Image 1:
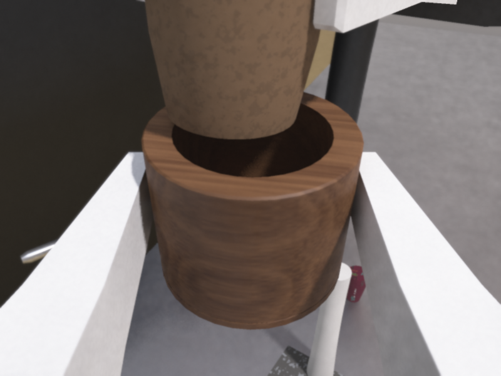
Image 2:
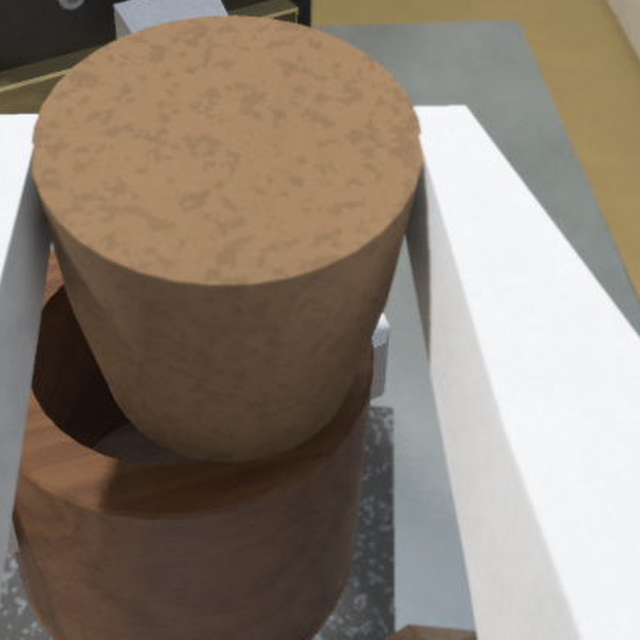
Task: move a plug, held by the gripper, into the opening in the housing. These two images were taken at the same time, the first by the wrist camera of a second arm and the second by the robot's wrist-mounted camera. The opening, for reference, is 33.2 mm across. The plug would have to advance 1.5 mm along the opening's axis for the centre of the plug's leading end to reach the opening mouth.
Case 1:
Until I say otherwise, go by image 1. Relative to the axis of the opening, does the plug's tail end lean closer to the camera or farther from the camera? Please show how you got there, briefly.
If it were straight, the plug would be seen about 62° from end-on
It's seen about 68° from end-on
Its tail end leans 68 - 62 = 6° farther from the camera, so its leading end points closer to the camera
Answer: farther
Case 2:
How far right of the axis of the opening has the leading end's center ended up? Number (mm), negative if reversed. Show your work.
Leading end at (232, 111), opening at (252, 130)
Gap along the axis ≈ 1.5 mm
Pushed straight in, it lands at (232, 117)
Its miss has a component of 20.5 px left
Scale that way ≈ 4.73 px/mm
Offset = 20.5 / 4.73 = 4.3 mm
Answer: -4.3
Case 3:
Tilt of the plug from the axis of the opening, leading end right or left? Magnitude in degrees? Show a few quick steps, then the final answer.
Leading end at (232, 111)
20 mm back along its center line: (235, 12)
If it were straight, that would be at (230, 14)
The difference has a component of 4.8 px right
At about 5.31 px/mm, that's 4.8 / 5.31 = 0.9 mm
Its tail end leans asin(0.9 / 20) = 3° that way, so its leading end points left
Answer: 3° left
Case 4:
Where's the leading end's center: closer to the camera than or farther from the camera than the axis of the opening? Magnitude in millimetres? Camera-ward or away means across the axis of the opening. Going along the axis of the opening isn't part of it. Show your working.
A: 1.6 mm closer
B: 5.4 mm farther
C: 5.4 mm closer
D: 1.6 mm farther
Image 1: leading end at (232, 111), opening at (252, 130)
Image 2: leading end at (229, 351), opening at (173, 342)
Let g be the gap along the axis, d the offset away from image 1's camera, and s the offset to the right in image 1
s ≈ -4.3 mm
In image 1 it looks 4.0 mm out along the axis: 0.87 g + 0.5 d + 0.01 s = 4.0
In image 2 it looks -1.4 mm out along the axis: 0.67 g - 0.68 d - 0.29 s = -1.4
Solving: g = 1.5 mm, d = 5.4 mm
Answer: B
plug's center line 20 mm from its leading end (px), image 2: (227, 229)
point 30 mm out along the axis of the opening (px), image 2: (159, 130)
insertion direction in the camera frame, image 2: [0.02, 0.78, 0.63]
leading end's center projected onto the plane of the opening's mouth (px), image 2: (230, 360)
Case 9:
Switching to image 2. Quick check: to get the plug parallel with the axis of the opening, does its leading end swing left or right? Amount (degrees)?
0°
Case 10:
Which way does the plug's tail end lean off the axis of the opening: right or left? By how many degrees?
0°
